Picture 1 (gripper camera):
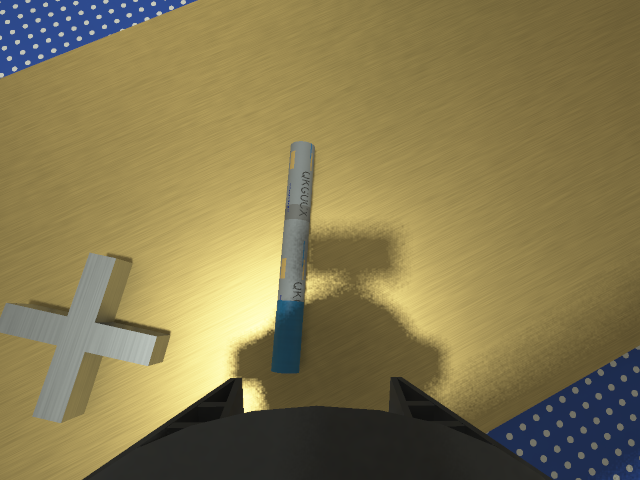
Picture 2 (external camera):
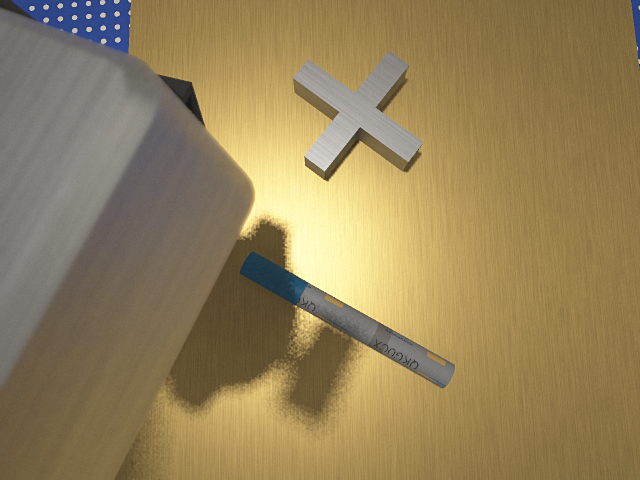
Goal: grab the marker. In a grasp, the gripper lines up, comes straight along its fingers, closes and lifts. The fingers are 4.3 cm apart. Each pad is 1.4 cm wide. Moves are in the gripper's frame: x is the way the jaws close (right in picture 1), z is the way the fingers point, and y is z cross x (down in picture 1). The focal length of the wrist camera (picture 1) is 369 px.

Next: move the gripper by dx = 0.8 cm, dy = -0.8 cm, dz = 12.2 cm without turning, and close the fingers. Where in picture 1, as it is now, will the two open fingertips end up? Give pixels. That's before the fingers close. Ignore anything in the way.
[294, 258] and [364, 258]

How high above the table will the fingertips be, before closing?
0.8 cm

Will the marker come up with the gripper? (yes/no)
no

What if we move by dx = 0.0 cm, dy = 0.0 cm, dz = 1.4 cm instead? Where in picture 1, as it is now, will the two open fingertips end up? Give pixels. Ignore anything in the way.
[251, 371] and [381, 370]

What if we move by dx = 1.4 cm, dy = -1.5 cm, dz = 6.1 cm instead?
[299, 281] and [395, 281]

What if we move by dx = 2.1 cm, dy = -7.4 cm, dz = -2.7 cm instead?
[310, 133] and [549, 134]

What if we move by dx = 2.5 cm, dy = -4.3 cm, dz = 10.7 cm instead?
[323, 205] and [401, 205]

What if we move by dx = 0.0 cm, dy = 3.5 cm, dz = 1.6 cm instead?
[256, 454] and [376, 454]

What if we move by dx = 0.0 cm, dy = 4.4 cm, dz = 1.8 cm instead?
[258, 471] and [374, 470]

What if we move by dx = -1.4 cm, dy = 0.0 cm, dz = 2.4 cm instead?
[216, 354] and [336, 354]
